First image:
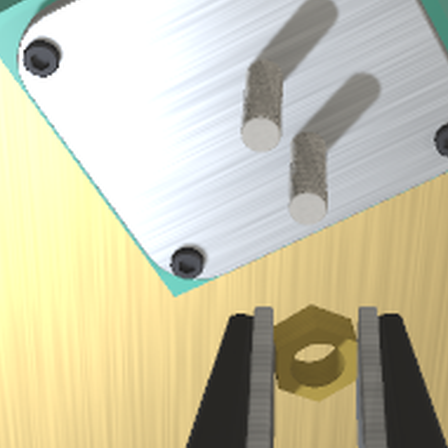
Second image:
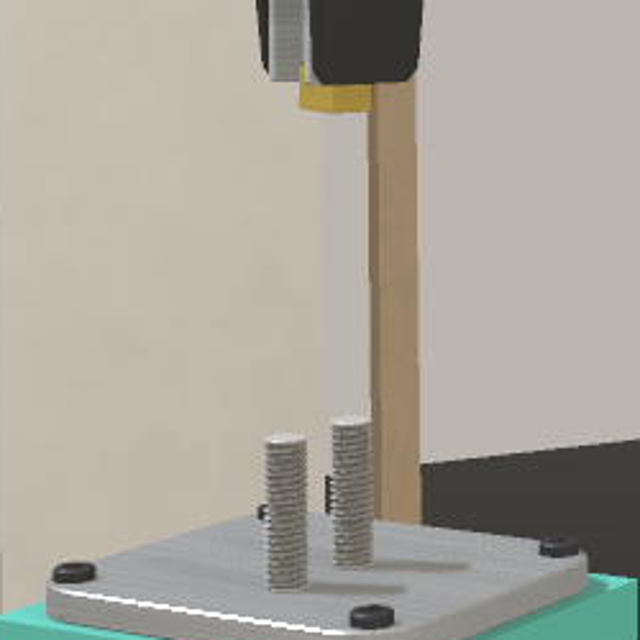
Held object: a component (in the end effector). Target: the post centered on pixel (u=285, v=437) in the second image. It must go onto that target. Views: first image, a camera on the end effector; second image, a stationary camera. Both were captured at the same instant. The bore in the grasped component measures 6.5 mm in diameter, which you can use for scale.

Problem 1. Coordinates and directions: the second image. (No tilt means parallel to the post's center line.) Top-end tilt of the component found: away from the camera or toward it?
The top end is tilted 8° toward the camera.

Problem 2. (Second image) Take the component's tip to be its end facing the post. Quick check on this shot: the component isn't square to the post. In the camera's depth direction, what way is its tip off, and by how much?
Away from the camera, 8°

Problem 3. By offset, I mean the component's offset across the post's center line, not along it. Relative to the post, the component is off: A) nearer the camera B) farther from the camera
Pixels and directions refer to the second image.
B

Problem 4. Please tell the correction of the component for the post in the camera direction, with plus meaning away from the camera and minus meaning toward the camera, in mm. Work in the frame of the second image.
-2.6 mm

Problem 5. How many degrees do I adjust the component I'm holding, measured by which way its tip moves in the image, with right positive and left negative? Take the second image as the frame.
3°

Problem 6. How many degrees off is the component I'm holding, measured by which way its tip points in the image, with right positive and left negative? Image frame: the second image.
-3°
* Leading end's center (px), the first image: (311, 340)
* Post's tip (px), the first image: (307, 209)
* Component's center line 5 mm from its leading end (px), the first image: (317, 365)
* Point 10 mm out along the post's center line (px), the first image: (307, 245)
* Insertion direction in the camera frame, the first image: [-0.05, -0.56, 0.83]
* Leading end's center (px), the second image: (336, 106)
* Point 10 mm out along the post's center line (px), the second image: (284, 360)
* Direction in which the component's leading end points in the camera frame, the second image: [-0.05, 1.00, 0.08]
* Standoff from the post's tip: 43.3 mm
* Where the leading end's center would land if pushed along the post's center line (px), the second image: (339, 431)
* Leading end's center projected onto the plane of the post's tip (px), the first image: (310, 165)

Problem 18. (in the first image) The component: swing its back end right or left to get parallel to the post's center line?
Left
